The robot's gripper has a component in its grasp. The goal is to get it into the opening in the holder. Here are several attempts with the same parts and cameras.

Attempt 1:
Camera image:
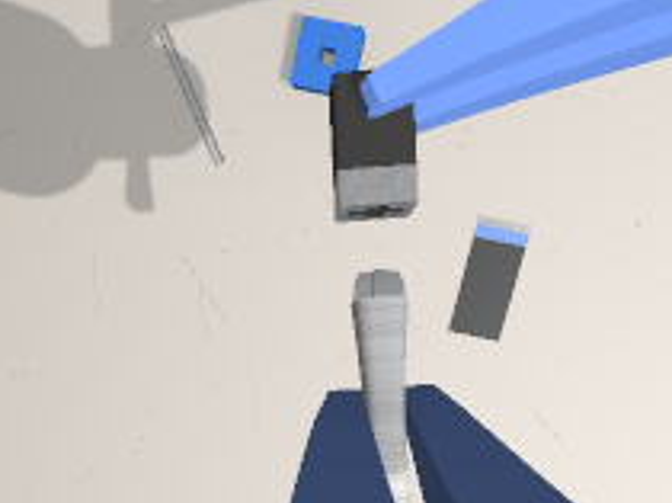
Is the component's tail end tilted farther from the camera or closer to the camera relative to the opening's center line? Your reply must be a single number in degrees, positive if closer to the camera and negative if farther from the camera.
0
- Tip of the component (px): x=377, y=272

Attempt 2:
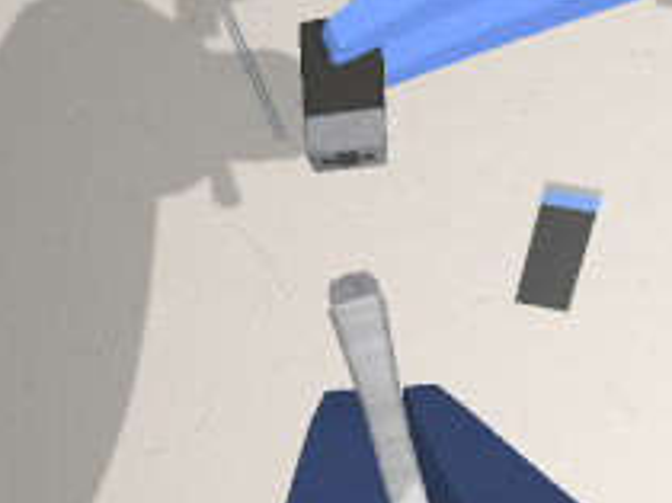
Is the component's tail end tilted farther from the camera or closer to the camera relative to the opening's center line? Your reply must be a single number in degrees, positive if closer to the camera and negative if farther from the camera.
1
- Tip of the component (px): x=349, y=276

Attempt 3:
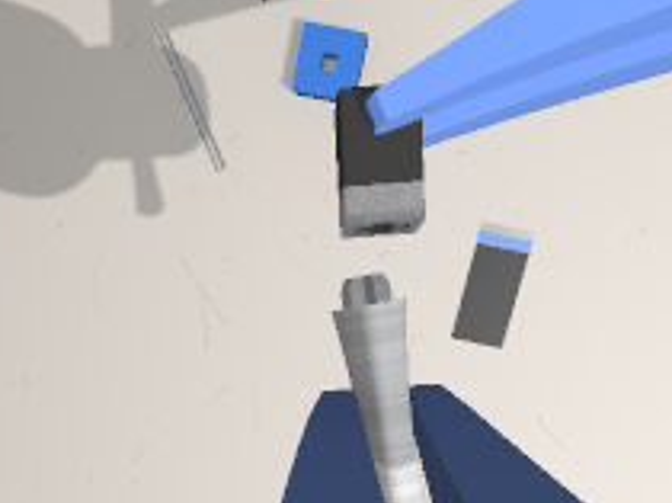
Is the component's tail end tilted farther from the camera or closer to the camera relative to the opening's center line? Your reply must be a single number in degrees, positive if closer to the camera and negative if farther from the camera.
-6
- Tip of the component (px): x=363, y=276

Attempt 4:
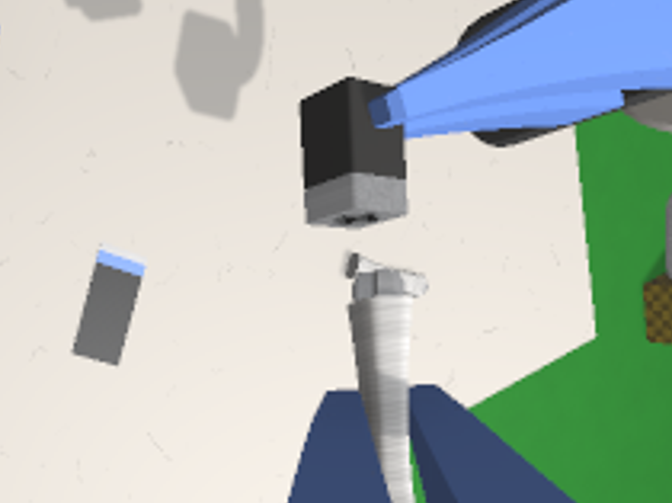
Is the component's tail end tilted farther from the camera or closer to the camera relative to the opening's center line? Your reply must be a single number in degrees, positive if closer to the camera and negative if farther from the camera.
0
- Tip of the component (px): x=377, y=272
